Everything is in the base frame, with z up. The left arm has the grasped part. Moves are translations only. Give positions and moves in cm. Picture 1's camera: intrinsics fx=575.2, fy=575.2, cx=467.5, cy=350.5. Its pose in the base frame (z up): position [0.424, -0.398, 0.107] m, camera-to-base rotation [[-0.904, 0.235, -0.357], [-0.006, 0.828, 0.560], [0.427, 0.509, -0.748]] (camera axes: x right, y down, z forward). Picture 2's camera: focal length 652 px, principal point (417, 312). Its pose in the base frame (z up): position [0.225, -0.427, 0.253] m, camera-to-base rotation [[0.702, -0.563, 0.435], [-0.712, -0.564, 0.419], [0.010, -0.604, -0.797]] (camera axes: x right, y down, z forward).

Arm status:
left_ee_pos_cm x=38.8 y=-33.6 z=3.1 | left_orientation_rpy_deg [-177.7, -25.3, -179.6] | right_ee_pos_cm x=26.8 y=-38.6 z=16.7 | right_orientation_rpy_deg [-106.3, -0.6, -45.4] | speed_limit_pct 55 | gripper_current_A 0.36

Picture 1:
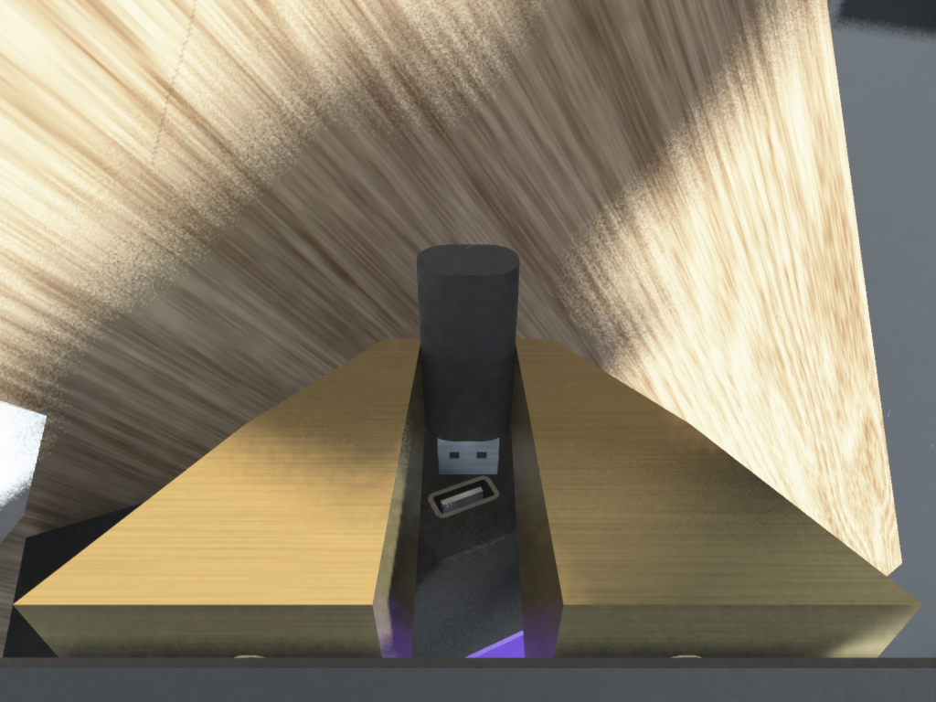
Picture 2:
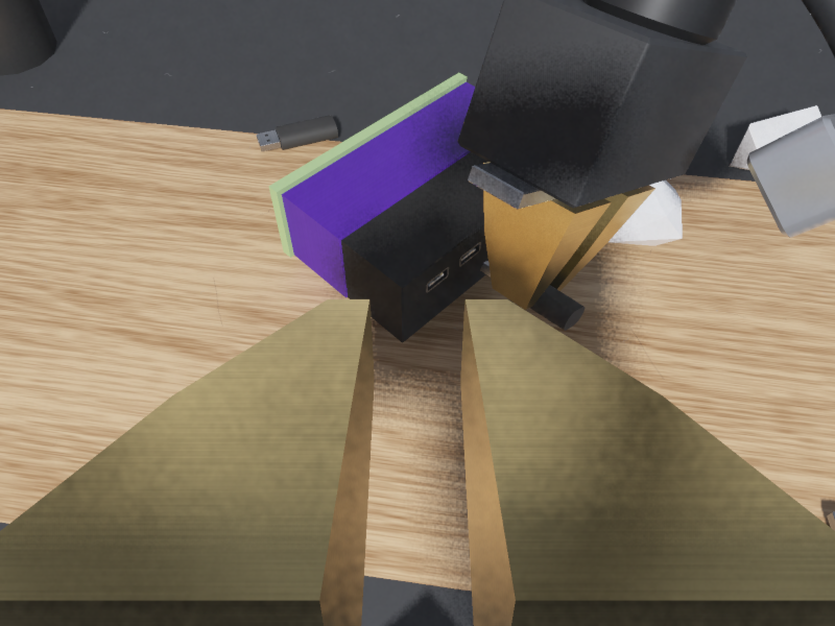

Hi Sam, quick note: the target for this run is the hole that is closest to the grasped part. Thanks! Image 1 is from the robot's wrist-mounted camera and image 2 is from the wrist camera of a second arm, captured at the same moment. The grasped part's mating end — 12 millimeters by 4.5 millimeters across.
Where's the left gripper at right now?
x=38.8 y=-33.6 z=3.1
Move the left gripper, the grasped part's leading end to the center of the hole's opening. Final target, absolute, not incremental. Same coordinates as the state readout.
x=38.8 y=-32.5 z=2.9
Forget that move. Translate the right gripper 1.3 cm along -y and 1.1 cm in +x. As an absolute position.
x=27.9 y=-39.9 z=16.7
